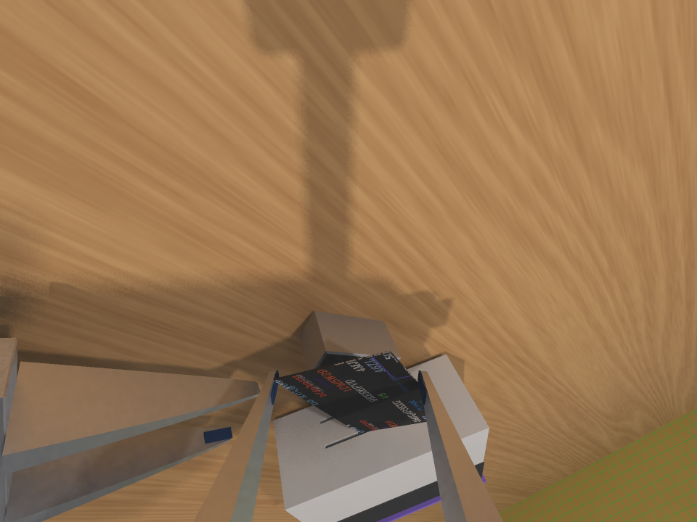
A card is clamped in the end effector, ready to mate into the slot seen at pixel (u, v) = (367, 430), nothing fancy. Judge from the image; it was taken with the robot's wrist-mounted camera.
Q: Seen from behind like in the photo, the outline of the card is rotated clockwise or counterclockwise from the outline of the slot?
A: clockwise
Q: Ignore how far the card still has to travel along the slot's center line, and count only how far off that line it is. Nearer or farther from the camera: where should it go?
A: farther
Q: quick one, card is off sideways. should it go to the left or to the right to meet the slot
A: to the left
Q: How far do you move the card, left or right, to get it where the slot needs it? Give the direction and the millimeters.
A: 19.7 mm left
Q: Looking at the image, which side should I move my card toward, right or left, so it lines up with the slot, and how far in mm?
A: Left, 19.7 mm
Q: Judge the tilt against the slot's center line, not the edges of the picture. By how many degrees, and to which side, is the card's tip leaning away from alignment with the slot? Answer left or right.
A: 15.8 degrees, right
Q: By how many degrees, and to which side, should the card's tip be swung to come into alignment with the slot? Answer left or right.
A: 15.8 degrees, left
